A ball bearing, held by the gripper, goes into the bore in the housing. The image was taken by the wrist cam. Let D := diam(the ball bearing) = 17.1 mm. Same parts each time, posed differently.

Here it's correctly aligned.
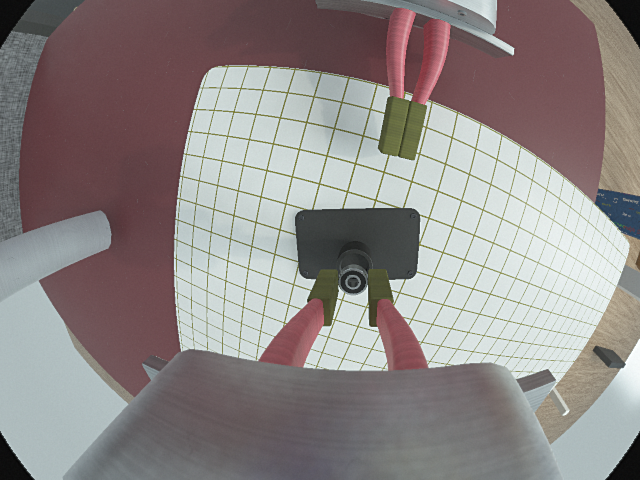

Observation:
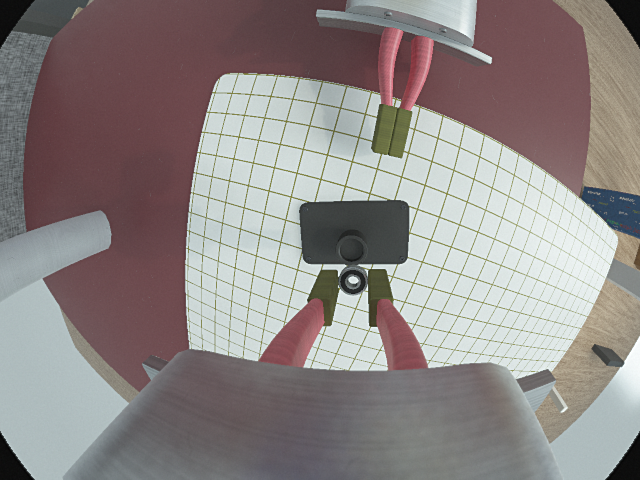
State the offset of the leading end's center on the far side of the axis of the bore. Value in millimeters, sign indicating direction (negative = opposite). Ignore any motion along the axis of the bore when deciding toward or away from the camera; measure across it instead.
4
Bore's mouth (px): (351, 251)
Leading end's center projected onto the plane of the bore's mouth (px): (355, 256)
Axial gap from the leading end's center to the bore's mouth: 41 mm

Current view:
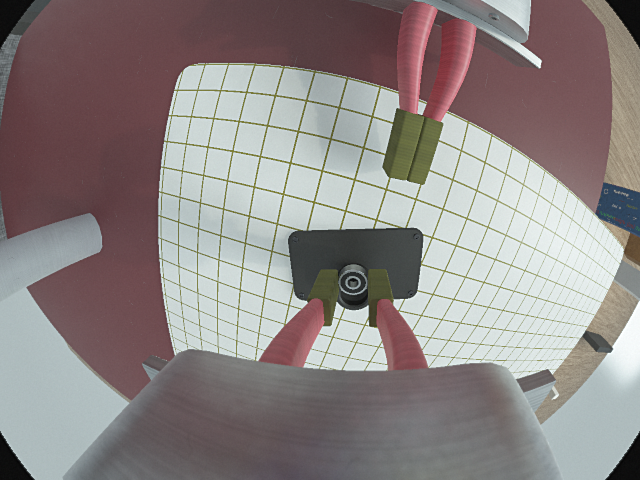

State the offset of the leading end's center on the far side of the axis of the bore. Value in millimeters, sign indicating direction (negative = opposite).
-14
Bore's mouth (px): (354, 295)
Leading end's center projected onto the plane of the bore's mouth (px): (353, 275)
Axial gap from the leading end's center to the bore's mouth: 2 mm

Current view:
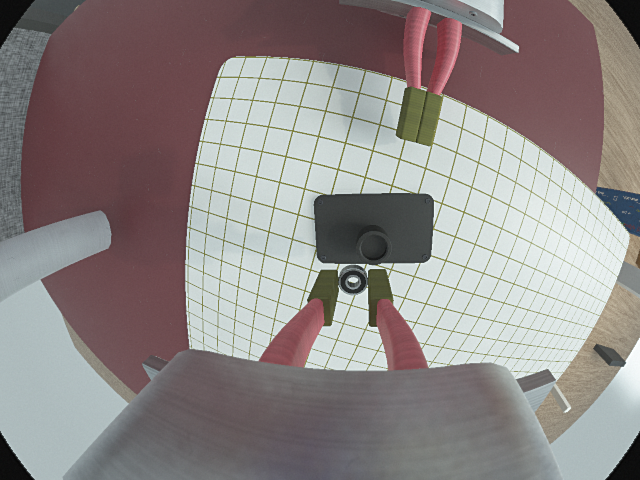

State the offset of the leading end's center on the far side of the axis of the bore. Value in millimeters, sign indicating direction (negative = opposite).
10
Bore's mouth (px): (374, 248)
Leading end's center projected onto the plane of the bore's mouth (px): (354, 262)
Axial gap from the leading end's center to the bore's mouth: 26 mm
